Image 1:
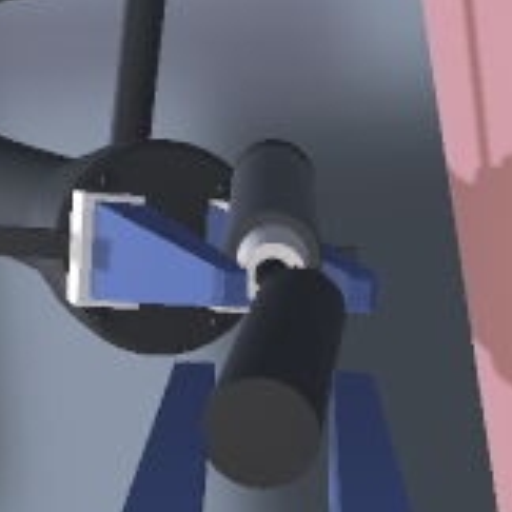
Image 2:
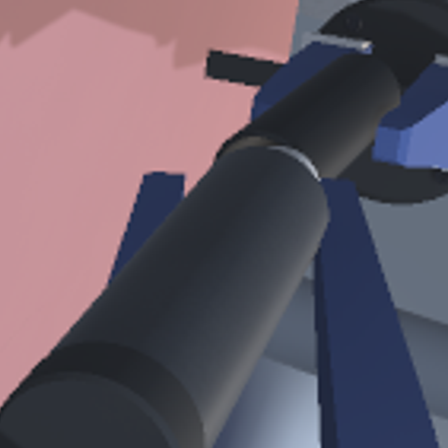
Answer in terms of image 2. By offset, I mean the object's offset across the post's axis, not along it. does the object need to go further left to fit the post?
no
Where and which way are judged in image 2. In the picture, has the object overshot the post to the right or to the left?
It has overshot to the left.
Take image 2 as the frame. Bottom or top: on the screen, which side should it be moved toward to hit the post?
top
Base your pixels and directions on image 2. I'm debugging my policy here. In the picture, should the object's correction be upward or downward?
Upward
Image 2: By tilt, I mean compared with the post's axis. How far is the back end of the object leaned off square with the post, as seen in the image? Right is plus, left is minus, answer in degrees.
6.8°
